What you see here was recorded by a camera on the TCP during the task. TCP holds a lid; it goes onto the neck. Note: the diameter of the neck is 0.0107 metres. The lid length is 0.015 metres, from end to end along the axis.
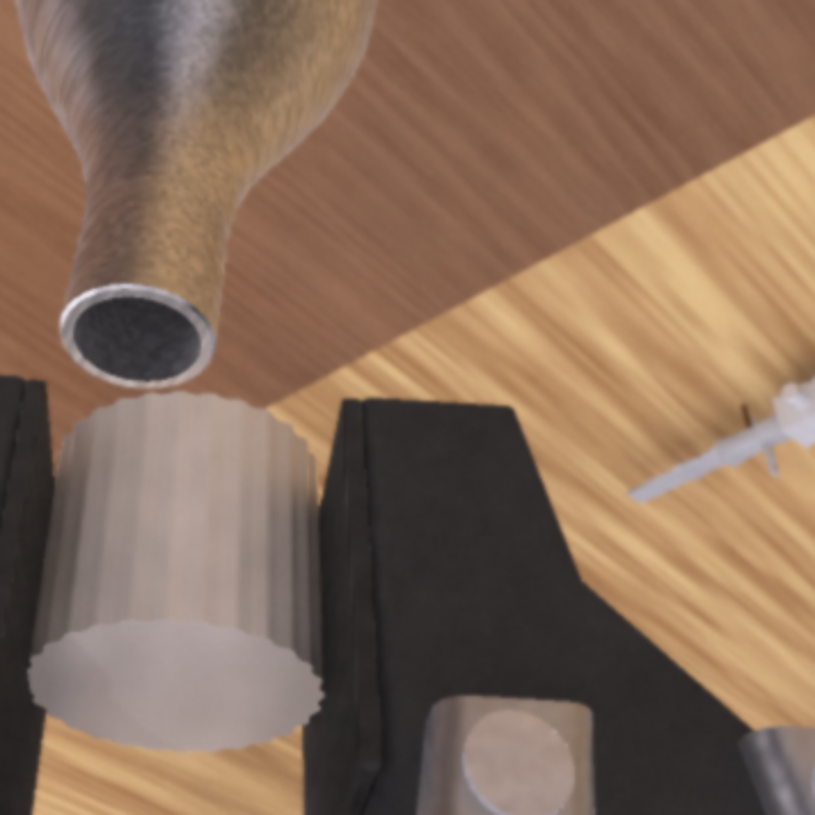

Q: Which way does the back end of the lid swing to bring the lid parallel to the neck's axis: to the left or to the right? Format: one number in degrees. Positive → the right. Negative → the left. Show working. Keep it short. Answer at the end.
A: Leading end at [187, 472]
10 mm back along its center line: [178, 614]
If it were straight, that would be at [170, 614]
The difference has a component of 8.4 px to the right
At about 17.08 px/mm, that's 8.4 / 17.08 = 0.5 mm
Its back end leans asin(0.5 / 10) = 3° that way, so its leading end points to the left
Answer: -3
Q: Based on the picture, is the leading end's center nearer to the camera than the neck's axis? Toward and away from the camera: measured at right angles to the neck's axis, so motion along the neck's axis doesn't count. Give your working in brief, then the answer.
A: Leading end at [187, 472], neck at [137, 340]
Gap along the axis ≈ 8.5 mm
Pushed straight on, it lands at [199, 369]
Its miss has a component of 19.8 px further from the camera
Scale that way ≈ 9.36 px/mm
Offset = 19.8 / 9.36 = 2.1 mm
Answer: No
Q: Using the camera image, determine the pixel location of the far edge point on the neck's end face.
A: [131, 389]
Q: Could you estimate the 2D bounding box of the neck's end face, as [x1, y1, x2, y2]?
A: [59, 286, 215, 390]
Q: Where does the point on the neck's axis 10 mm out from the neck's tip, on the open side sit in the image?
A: [116, 462]
